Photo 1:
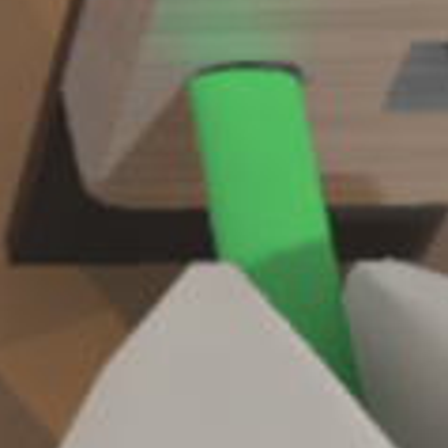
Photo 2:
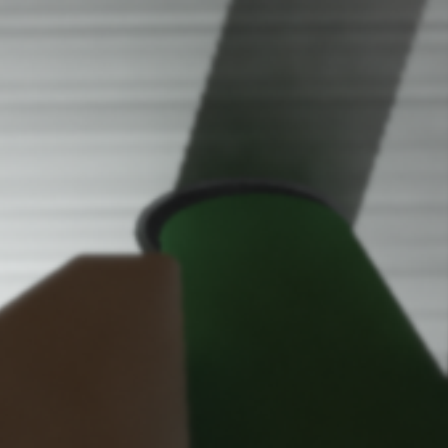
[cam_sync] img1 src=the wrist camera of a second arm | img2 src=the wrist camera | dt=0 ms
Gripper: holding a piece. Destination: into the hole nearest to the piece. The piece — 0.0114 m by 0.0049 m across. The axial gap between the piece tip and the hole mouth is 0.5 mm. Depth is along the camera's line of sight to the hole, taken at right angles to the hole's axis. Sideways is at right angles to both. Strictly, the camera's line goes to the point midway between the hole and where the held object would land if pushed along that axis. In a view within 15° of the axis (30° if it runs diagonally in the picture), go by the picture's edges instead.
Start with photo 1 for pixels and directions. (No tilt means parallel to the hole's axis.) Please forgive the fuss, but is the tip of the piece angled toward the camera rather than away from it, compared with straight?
Yes
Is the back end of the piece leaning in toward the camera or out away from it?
away
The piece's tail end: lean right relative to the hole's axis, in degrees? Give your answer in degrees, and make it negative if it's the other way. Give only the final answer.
-4
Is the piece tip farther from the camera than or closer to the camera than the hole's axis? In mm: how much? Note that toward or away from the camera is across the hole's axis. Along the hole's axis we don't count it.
closer, 0.4 mm
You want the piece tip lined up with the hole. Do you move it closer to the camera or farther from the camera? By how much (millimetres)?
farther, 0.4 mm
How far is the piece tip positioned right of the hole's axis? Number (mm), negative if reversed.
-0.6
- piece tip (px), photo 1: (241, 83)
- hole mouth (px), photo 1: (247, 80)
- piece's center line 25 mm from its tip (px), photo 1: (282, 293)
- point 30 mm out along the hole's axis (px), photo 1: (314, 317)
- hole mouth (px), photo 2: (243, 230)
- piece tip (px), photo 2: (256, 236)
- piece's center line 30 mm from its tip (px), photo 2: (321, 411)
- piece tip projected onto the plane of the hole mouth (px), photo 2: (256, 233)
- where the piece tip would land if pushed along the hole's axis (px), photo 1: (241, 79)
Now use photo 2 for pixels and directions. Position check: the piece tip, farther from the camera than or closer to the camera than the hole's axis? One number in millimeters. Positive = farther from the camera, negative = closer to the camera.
+0.3
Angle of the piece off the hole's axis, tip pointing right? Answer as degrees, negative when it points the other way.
-2
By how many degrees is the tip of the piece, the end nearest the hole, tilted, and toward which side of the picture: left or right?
2° to the left
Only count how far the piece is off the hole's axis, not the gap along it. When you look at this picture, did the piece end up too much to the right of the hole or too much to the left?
right
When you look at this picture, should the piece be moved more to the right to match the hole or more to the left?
left
